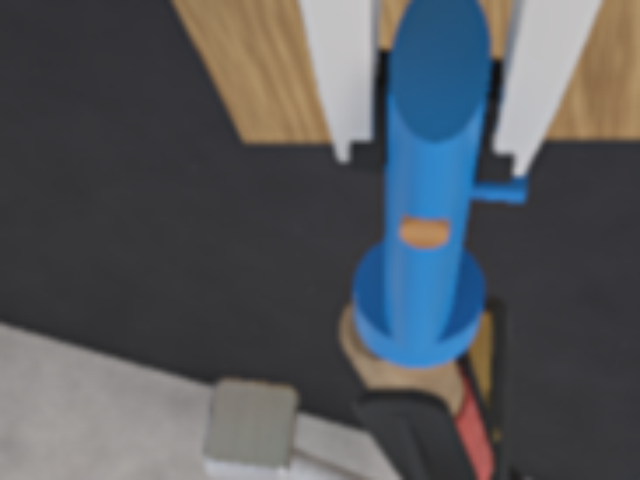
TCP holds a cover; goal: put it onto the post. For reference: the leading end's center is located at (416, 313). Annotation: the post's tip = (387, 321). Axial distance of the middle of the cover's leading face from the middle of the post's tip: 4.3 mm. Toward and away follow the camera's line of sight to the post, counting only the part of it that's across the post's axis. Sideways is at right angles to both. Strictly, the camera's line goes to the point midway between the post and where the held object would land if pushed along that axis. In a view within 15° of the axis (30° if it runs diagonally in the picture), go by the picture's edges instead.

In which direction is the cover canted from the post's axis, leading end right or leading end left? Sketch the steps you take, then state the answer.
Leading end at (416, 313)
50 mm back along its center line: (431, 159)
If it were straight, that would be at (363, 178)
The difference has a component of 70.5 px right
At about 6.05 px/mm, that's 70.5 / 6.05 = 11.7 mm
Its tail end leans asin(11.7 / 50) = 14° that way, so its leading end points left
Answer: Left
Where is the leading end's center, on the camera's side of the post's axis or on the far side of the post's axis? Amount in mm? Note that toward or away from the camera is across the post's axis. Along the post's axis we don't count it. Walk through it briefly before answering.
Leading end at (416, 313), post at (387, 321)
Gap along the axis ≈ 4.3 mm
Pushed straight on, it lands at (420, 321)
Its miss has a component of 13.3 px towards the camera
Scale that way ≈ 3.92 px/mm
Offset = 13.3 / 3.92 = 3.4 mm
Answer: Camera's side, 3.4 mm
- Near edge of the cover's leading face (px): (439, 365)
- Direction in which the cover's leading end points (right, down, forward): [-0.01, 0.40, 0.91]
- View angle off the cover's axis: 31°
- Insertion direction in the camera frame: [0.22, 0.34, 0.91]
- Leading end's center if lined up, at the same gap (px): (383, 313)
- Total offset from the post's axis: 7.6 mm
